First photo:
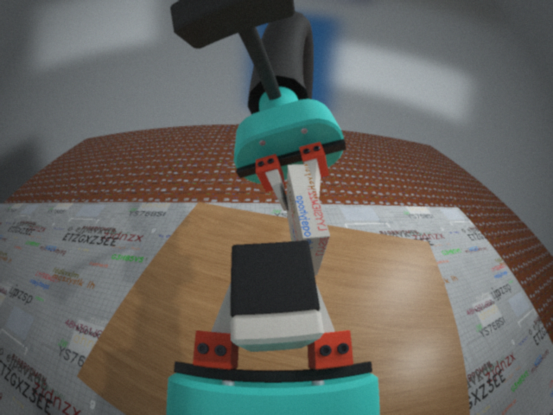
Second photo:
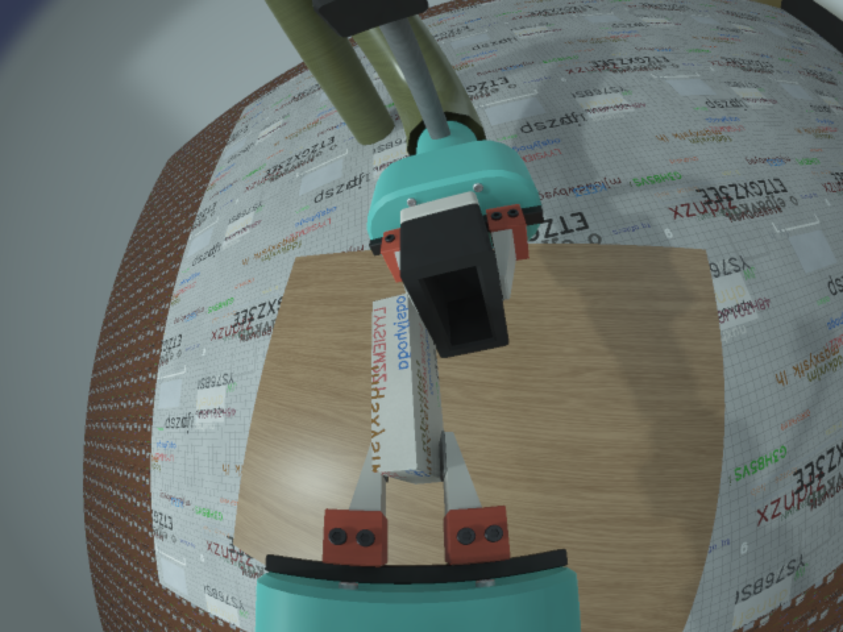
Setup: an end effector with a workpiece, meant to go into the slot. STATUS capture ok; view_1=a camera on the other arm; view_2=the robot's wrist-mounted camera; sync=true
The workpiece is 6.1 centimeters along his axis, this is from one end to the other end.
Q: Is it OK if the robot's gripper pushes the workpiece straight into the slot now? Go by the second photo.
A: No. Tilt the workpiece's back end 4.5° to the near side, pivoting on its leading end. Move the workpiece 23.1 mm right. Then guide it straight in.
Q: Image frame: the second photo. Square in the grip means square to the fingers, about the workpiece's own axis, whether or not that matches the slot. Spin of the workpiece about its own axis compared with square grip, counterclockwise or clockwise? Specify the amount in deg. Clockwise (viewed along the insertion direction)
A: Counterclockwise, 17.3°
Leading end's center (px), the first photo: (311, 259)
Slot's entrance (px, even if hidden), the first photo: (270, 271)
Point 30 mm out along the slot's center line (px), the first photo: (267, 227)
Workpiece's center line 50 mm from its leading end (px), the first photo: (298, 197)
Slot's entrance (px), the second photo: (462, 314)
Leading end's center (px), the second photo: (407, 325)
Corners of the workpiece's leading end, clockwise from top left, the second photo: (372, 301), (407, 292), (435, 345), (407, 350)
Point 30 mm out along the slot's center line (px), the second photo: (471, 378)
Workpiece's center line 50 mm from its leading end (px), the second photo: (413, 446)
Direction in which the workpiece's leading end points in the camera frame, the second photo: [-0.06, -0.83, 0.56]
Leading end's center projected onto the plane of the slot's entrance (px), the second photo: (407, 319)
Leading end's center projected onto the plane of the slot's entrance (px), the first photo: (312, 264)
